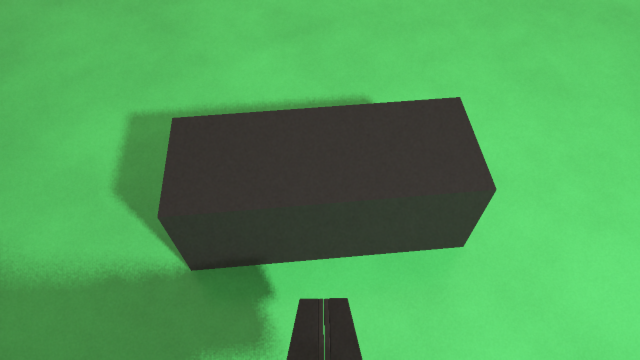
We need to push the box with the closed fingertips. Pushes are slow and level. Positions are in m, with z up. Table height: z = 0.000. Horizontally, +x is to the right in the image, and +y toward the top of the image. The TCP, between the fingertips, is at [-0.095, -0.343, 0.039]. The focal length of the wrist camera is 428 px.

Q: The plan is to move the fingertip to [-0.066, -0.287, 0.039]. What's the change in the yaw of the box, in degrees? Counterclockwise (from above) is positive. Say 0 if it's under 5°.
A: 18

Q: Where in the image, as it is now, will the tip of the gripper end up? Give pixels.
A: [397, 175]

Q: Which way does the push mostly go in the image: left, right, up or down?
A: up

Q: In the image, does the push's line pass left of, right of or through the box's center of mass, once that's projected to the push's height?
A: Right of it

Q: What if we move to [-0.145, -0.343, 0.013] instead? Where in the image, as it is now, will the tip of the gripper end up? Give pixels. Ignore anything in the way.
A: [187, 341]

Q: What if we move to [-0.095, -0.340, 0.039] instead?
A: [323, 308]

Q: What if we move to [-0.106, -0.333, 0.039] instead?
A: [291, 287]

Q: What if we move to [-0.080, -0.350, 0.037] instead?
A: [372, 341]
